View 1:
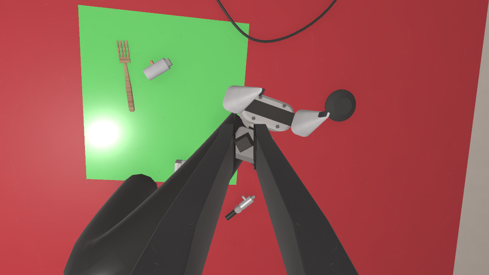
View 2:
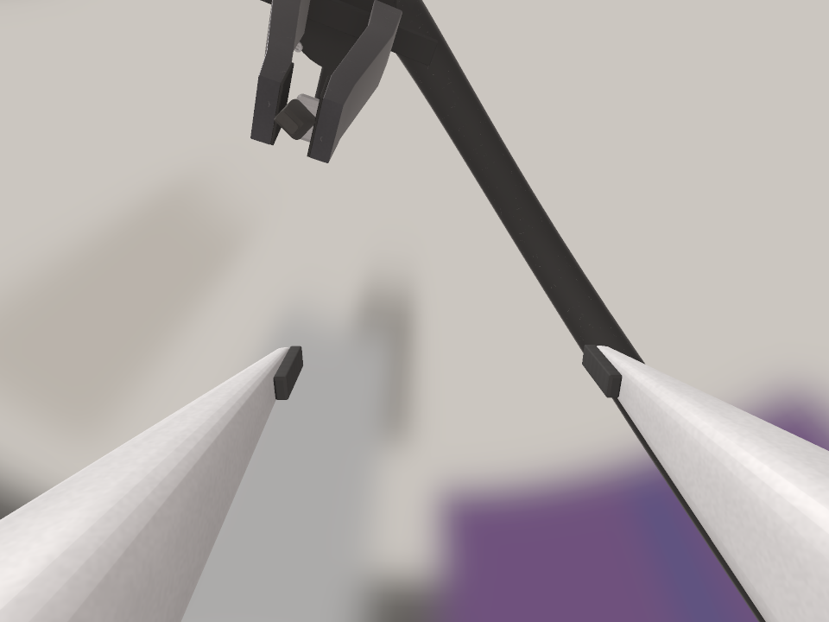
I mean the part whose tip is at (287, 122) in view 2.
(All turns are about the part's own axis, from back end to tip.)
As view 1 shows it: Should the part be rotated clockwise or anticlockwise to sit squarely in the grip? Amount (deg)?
clockwise, 29°
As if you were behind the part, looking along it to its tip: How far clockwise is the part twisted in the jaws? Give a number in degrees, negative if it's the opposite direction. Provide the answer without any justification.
-29
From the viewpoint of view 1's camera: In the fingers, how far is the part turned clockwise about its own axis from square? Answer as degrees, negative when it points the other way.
-29
